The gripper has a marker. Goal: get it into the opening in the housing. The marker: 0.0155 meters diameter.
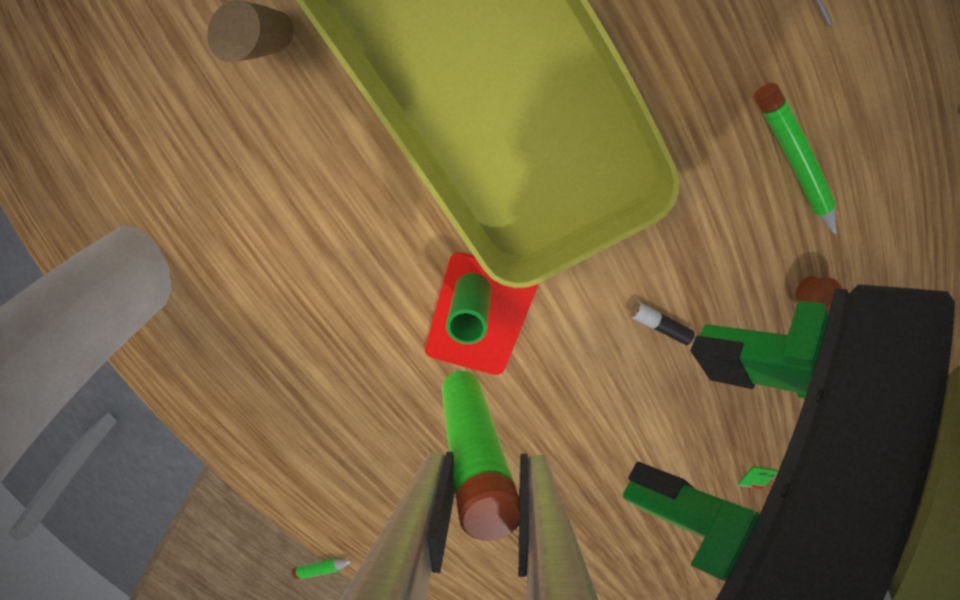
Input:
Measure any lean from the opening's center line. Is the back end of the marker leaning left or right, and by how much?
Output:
Right, 8°
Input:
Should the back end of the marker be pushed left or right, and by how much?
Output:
Left, 8°
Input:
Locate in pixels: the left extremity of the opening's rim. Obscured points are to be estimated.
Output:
(450, 324)
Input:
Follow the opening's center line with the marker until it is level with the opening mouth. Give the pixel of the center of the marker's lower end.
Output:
(464, 328)
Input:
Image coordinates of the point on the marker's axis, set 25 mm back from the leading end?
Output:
(462, 393)
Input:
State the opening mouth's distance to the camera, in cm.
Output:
23.1 cm
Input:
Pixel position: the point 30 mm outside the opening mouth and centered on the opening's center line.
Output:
(460, 363)
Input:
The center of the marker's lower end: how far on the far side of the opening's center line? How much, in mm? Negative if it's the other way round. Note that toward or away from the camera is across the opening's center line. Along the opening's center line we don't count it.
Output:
0.5
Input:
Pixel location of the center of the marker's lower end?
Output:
(457, 370)
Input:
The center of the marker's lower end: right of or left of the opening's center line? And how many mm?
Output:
0.8 mm left
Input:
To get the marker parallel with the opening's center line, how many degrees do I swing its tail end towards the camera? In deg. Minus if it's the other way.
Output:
-18
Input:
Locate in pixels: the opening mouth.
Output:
(466, 327)
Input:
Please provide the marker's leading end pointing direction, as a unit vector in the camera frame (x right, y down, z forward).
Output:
[-0.12, -0.21, 0.97]
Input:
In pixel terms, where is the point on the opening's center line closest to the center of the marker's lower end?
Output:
(459, 369)
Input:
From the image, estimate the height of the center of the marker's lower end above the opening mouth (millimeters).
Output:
34.2
